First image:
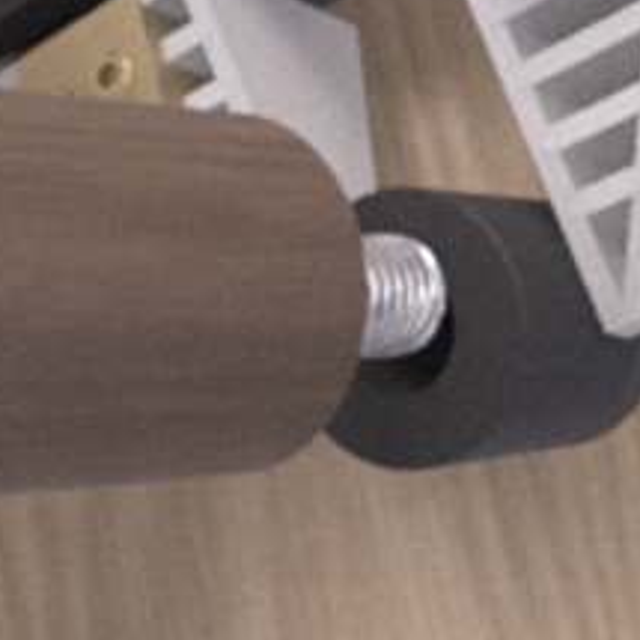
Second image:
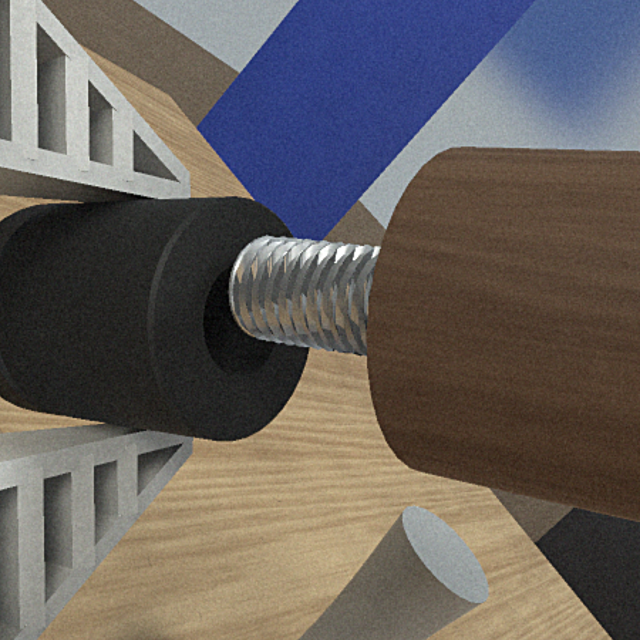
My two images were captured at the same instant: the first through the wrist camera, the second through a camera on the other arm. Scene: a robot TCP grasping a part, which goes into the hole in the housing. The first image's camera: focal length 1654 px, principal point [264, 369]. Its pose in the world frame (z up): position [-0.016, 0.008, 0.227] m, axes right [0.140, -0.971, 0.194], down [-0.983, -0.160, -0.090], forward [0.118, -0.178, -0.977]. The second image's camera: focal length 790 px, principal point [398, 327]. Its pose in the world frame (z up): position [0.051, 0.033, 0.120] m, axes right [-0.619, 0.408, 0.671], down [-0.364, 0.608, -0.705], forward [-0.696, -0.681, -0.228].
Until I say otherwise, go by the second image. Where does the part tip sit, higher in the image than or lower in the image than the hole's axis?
higher

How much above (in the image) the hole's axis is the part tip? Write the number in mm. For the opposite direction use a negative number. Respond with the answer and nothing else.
+3.3

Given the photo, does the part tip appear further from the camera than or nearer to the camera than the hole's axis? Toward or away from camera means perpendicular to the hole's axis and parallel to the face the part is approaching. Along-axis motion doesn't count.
nearer

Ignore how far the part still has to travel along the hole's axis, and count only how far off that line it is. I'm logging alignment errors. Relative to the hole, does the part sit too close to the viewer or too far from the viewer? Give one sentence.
It sits too close to the viewer.

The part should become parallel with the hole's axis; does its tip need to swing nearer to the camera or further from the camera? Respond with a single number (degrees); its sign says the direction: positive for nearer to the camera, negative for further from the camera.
+2

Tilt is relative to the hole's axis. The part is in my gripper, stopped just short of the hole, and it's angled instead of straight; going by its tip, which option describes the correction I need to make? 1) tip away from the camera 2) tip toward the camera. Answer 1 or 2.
2
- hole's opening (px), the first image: [397, 329]
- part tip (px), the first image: [398, 295]
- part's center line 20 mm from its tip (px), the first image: [234, 294]
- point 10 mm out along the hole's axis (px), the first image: [330, 331]
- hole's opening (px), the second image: [243, 319]
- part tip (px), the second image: [262, 287]
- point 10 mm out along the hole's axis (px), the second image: [326, 324]
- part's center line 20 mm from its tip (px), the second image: [445, 310]
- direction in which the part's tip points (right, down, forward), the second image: [-0.85, -0.12, 0.52]
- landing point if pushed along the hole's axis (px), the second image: [232, 286]
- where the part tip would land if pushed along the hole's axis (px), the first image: [421, 295]
